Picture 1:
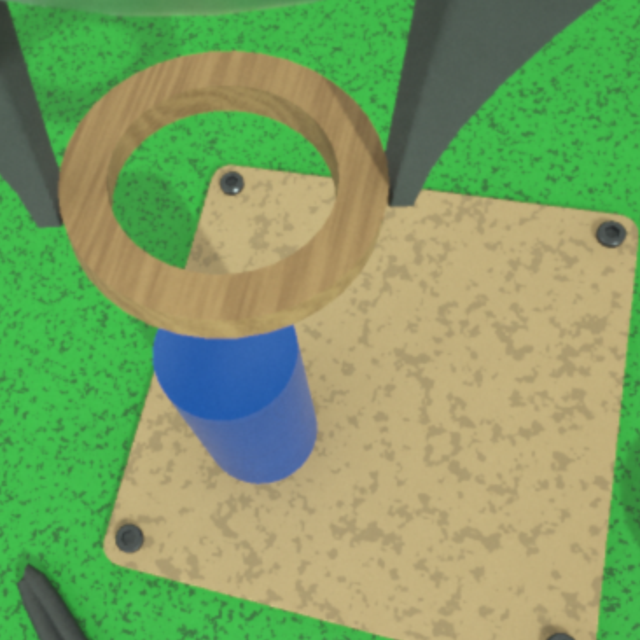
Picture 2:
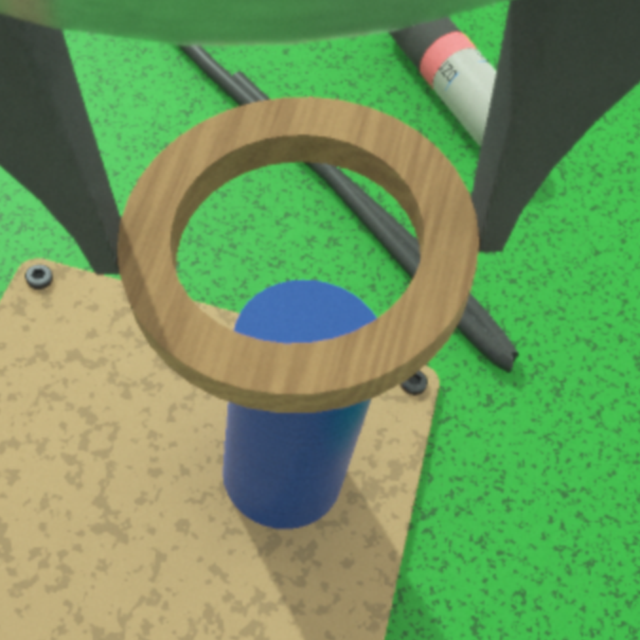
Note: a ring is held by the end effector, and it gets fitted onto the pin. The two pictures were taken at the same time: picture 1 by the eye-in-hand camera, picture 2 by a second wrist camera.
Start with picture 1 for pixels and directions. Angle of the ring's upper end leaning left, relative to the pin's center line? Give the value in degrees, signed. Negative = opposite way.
-9

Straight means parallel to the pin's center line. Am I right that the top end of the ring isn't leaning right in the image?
No

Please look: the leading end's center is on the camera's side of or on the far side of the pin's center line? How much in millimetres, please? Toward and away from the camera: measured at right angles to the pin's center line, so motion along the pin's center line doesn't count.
7.0 mm to the far side

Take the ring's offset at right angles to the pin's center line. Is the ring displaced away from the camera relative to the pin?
Yes
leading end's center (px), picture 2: (297, 257)
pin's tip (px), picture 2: (309, 341)
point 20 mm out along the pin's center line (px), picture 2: (326, 258)
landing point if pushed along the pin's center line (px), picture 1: (254, 295)
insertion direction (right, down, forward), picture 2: [-0.08, 0.52, 0.85]

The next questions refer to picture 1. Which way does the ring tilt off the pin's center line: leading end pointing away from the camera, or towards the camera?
towards
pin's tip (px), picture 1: (224, 349)
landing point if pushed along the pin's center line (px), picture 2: (276, 390)
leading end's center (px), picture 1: (223, 197)
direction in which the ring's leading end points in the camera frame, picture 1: [0.05, 0.45, 0.89]
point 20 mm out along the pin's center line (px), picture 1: (200, 298)
